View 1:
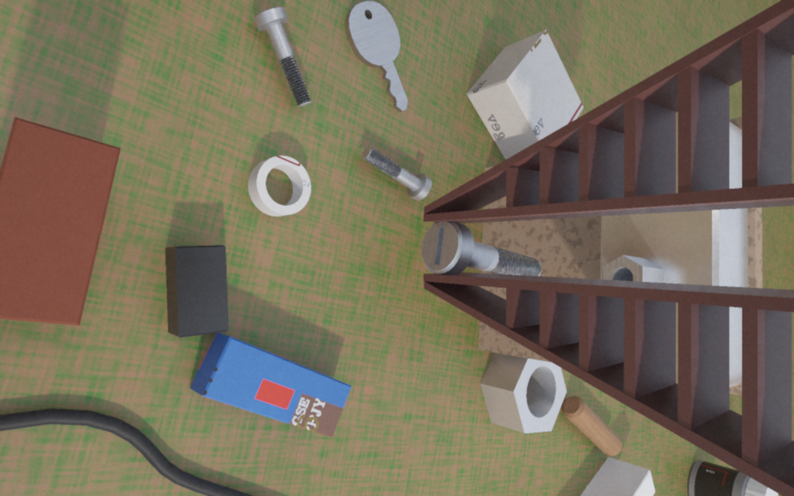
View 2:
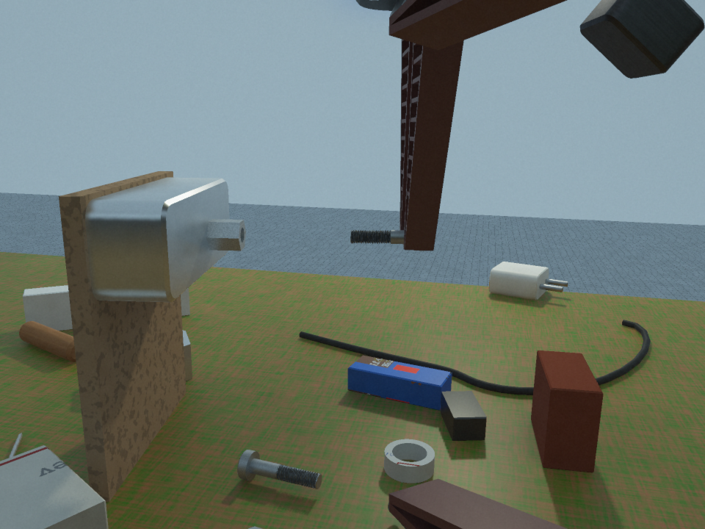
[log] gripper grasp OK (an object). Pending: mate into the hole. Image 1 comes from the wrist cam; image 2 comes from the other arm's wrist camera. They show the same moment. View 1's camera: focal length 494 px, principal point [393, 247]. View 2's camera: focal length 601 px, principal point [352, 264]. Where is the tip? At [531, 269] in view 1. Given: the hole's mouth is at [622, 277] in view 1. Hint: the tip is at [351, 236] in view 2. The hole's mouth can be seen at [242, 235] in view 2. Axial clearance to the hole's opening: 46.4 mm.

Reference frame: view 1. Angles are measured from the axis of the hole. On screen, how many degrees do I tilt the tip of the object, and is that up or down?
5°, up
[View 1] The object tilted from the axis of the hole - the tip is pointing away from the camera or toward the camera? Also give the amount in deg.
away, 1°
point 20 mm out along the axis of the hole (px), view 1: [587, 274]
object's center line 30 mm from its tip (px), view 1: [449, 248]
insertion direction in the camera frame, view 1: [0.78, 0.08, 0.62]
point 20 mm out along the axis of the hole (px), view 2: [289, 236]
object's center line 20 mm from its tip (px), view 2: [398, 237]
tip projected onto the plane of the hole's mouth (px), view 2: [242, 234]
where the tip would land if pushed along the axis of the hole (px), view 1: [623, 278]
